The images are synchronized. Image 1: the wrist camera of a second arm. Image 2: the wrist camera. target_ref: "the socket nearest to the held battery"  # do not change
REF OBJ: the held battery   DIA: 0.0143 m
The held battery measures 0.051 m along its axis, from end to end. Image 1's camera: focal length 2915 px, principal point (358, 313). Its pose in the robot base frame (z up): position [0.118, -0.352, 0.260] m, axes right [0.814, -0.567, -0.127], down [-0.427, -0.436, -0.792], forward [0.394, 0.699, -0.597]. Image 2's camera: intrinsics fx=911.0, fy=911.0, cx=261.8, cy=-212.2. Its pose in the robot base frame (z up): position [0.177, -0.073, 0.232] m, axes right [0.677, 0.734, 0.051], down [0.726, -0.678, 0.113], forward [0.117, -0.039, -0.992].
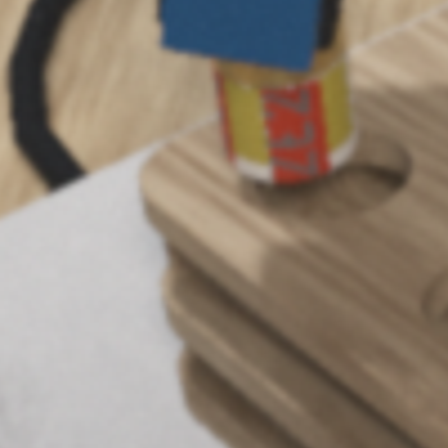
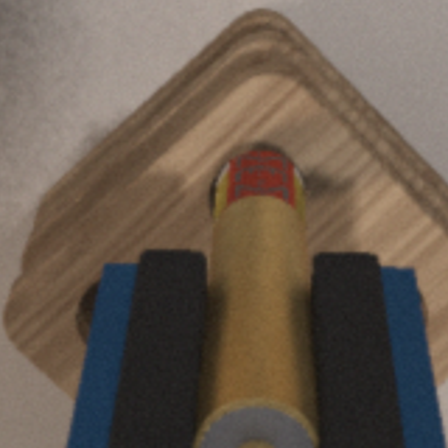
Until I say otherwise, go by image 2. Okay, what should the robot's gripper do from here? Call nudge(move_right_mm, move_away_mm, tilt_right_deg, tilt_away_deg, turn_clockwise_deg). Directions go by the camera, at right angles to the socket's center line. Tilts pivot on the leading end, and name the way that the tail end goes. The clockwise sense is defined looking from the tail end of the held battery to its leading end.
nudge(-0.3, 4.0, 3, -2, 0)
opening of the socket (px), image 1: (333, 172)
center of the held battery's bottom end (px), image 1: (291, 142)
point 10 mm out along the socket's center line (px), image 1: (320, 94)
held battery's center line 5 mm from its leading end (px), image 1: (286, 105)
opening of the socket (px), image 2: (259, 198)
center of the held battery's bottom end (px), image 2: (260, 189)
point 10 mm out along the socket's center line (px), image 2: (262, 234)
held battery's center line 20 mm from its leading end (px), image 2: (259, 272)
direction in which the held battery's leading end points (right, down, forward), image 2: [0.01, -0.16, 0.99]
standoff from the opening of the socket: 4 mm
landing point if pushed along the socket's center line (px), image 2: (259, 176)
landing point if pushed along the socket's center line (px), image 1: (296, 173)

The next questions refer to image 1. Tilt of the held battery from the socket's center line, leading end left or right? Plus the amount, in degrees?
2 degrees left
